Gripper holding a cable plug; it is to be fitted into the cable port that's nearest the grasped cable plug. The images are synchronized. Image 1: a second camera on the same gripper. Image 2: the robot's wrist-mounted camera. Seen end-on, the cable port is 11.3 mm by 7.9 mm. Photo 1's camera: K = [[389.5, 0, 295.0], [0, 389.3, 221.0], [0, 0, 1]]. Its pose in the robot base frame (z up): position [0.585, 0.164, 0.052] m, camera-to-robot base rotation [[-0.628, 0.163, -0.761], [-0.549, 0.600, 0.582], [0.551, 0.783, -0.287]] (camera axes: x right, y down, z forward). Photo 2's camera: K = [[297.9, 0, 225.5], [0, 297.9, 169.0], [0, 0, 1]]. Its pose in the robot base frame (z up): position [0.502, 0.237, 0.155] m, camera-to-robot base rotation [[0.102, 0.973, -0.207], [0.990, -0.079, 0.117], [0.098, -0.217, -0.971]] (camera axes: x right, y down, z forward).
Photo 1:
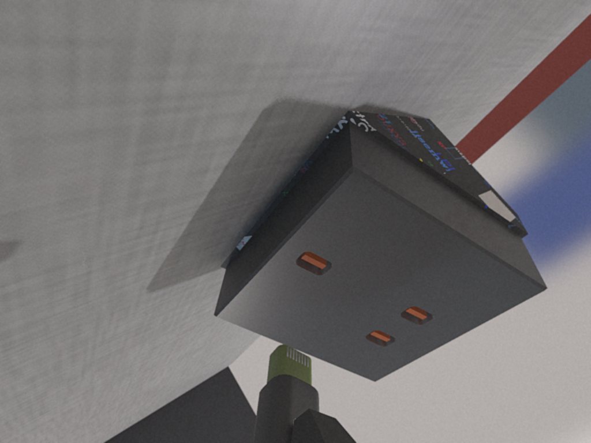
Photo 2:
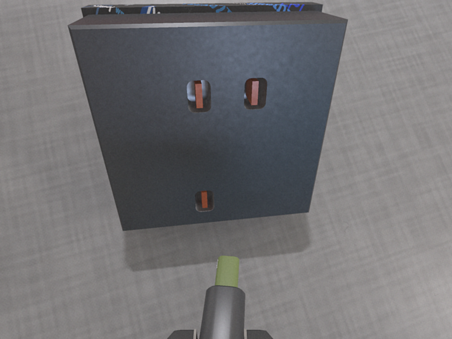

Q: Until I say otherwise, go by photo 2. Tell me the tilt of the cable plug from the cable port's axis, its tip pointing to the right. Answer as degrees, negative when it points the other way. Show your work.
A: Tip at x=228, y=264
20 mm back along its center line: x=223, y=325
If it were straight, that would be at x=239, y=321
The difference has a component of 16.4 px to the left
At about 3.48 px/mm, that's 16.4 / 3.48 = 4.7 mm
Its back end leans asin(4.7 / 20) = 14° that way, so its tip points to the right
Answer: +14

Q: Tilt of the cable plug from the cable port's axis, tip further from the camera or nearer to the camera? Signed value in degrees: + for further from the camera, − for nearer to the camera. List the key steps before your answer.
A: If it were straight, the cable plug would be seen about 52° from end-on
It's seen about 57° from end-on
Its back end leans 57 - 52 = 5° further from the camera, so its tip points nearer to the camera
Answer: -5

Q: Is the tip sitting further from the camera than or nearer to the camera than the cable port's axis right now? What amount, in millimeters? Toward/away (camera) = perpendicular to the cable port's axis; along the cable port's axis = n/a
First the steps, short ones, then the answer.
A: Photo 2: tip at x=228, y=264, cable port at x=204, y=201
Photo 1: tip at x=290, y=358, cable port at x=313, y=263
Let g be the gap along the axis, d the offset away from photo 2's camera, and s the offset to the right in photo 2
s ≈ 5.2 mm
In photo 2 it looks 22.4 mm out along the axis: 0.64 g + 0.77 d - 0.02 s = 22.4
In photo 1 it looks 25.5 mm out along the axis: 0.74 g - 0.32 d + 0.59 s = 25.5
Solving: g = 31.6 mm, d = 3.0 mm
Answer: 3.0 mm further

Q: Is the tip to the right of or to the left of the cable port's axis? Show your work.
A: Tip at x=228, y=264, cable port at x=204, y=201
Gap along the axis ≈ 31.7 mm
Pushed straight in, it lands at x=217, y=204
Its miss has a component of 12.2 px to the right
Scale that way ≈ 2.35 px/mm
Offset = 12.2 / 2.35 = 5.2 mm
Answer: right

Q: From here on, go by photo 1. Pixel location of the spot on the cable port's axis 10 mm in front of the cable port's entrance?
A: x=312, y=288

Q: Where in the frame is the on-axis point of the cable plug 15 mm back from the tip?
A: x=288, y=407

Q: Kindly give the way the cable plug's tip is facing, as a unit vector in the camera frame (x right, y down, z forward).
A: [0.03, -0.46, 0.89]

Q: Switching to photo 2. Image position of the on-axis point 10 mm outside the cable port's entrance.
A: x=206, y=217

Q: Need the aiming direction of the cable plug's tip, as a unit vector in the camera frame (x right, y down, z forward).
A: [0.09, -0.63, 0.77]

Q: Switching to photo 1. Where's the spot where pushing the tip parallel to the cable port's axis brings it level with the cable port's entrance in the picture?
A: x=297, y=269

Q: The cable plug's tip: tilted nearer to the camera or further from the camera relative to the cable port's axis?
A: further

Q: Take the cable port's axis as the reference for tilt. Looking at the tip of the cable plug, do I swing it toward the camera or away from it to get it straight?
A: Toward
